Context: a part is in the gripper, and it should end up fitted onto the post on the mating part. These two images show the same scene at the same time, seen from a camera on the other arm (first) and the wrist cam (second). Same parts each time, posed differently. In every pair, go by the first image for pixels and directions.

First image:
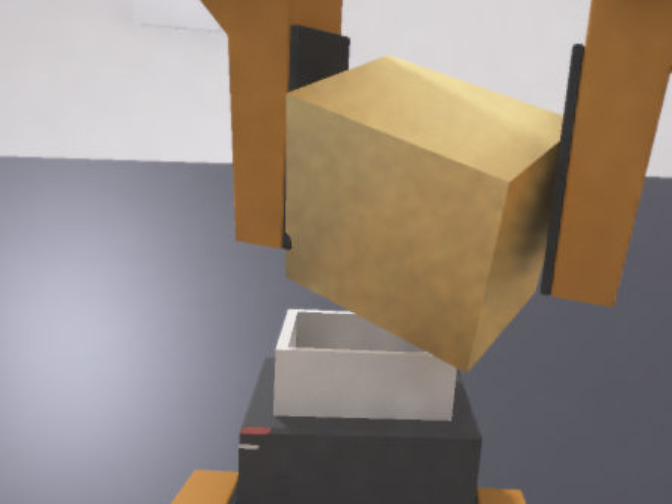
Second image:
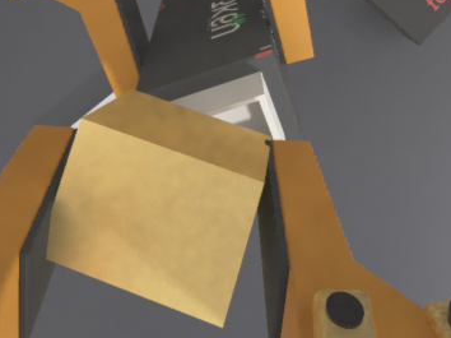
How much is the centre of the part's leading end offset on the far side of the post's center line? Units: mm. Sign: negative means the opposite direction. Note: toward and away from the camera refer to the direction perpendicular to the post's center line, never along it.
-4.0
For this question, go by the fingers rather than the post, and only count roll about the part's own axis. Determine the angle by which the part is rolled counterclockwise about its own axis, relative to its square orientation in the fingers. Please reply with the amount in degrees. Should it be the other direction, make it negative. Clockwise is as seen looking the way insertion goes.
-13
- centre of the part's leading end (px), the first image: (413, 286)
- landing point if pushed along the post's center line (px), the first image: (408, 344)
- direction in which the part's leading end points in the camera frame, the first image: [-0.13, 0.82, 0.56]

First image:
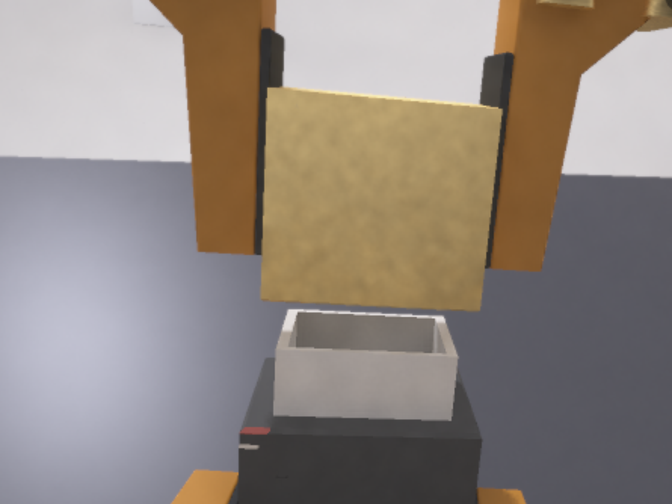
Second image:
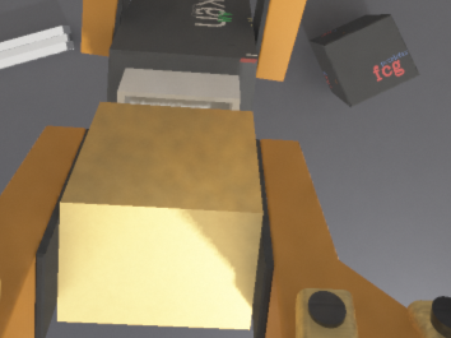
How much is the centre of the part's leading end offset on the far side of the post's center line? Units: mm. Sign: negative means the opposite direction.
0.0
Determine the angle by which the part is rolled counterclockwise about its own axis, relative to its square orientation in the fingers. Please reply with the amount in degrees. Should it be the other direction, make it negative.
0
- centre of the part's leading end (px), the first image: (371, 284)
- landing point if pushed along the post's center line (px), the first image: (367, 331)
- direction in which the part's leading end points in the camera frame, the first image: [-0.09, 0.97, 0.22]

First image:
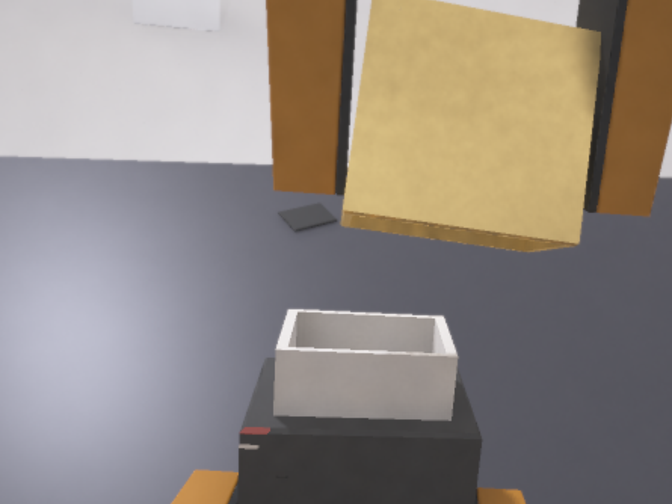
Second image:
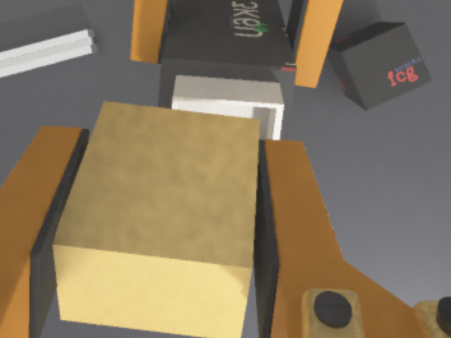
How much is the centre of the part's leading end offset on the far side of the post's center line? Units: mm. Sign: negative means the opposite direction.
-6.9
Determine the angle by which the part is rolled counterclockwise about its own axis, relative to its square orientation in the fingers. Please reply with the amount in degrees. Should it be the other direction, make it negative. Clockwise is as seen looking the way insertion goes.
1
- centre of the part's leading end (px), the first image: (448, 235)
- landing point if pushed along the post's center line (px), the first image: (437, 354)
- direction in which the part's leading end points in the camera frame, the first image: [-0.13, 0.99, -0.07]
